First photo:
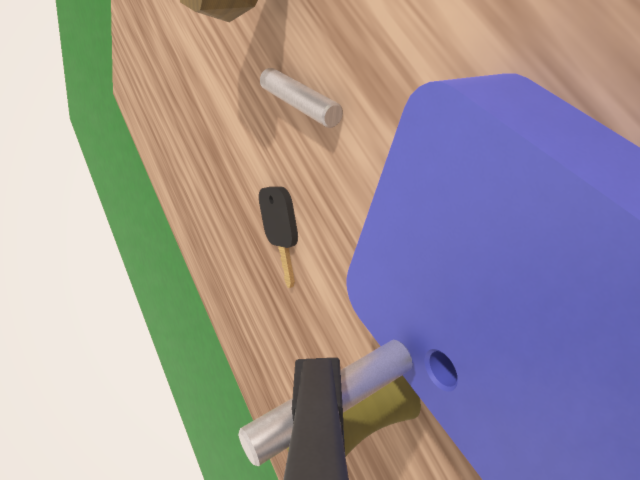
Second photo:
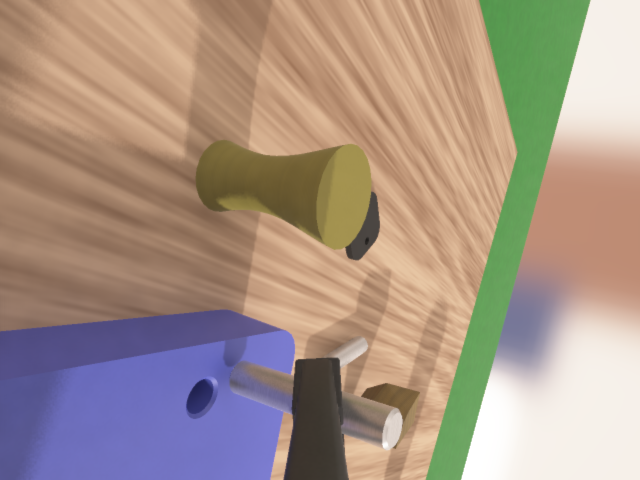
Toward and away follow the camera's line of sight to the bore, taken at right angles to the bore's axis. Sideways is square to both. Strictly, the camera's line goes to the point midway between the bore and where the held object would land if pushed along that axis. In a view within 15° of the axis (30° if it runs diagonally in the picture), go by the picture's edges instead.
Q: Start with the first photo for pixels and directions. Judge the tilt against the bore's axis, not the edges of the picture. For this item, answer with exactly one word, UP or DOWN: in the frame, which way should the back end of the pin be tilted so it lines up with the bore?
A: UP
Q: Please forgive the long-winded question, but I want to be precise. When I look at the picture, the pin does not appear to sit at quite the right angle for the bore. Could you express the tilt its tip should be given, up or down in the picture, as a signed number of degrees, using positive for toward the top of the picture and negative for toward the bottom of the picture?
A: -4°
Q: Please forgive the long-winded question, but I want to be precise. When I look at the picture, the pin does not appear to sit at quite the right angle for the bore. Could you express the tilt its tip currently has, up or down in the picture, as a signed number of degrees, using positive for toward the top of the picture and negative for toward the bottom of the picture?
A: +4°
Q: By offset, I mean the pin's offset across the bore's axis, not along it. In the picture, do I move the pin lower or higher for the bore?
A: Move it lower in the picture.
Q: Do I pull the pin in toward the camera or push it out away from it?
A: Pull it in toward the camera, 7.5 mm.
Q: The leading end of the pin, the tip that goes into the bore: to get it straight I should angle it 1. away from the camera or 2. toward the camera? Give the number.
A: 1
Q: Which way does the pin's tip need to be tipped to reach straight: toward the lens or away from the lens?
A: Away from the lens, by 5°.
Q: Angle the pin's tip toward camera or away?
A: away
